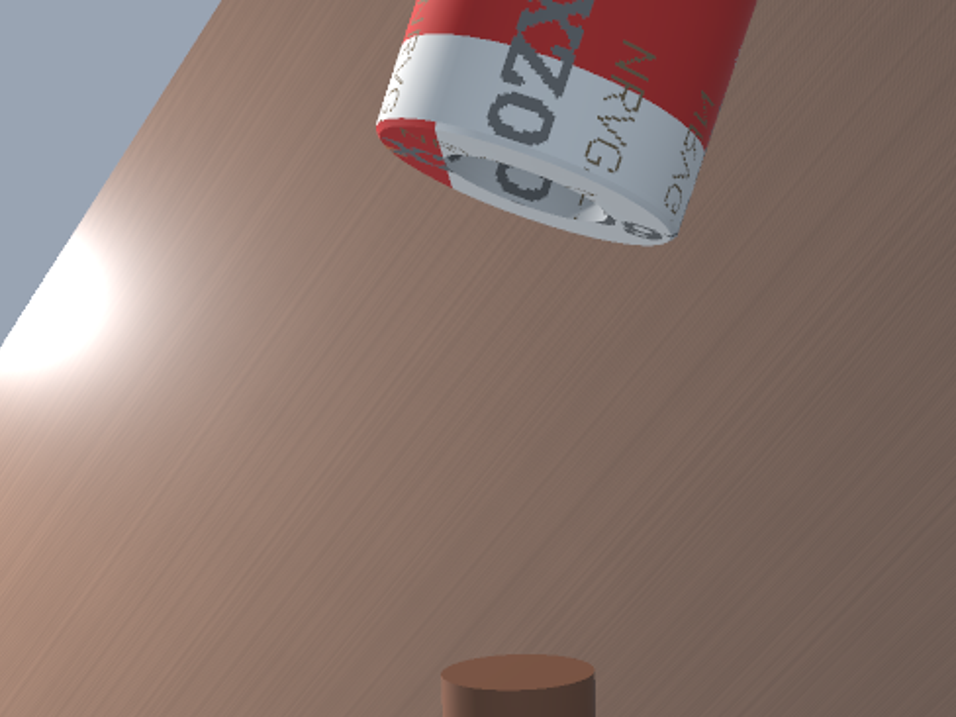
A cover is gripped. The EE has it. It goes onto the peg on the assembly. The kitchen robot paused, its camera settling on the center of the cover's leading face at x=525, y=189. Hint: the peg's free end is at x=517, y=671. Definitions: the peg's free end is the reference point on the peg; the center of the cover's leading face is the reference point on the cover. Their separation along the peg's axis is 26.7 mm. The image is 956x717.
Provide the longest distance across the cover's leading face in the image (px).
319 px
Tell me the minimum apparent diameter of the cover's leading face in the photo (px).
62 px
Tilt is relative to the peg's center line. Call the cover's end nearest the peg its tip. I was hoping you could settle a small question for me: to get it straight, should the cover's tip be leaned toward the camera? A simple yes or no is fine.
No
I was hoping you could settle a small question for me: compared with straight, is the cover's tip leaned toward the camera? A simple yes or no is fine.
Yes
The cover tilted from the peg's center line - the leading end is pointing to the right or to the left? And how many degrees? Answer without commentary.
Left, 20 degrees
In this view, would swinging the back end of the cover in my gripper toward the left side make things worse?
No
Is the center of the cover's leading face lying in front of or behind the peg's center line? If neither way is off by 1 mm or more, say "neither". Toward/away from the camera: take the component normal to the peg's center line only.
Behind
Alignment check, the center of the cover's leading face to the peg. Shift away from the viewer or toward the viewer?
Toward
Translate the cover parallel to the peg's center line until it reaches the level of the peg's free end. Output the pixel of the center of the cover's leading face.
x=538, y=663
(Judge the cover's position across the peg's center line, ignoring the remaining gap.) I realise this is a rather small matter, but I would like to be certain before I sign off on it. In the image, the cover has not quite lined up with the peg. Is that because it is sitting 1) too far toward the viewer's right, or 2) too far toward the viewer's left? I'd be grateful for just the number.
1
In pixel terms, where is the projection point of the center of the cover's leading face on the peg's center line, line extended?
x=503, y=186
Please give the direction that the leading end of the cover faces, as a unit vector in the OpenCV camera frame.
[-0.32, 0.94, 0.07]
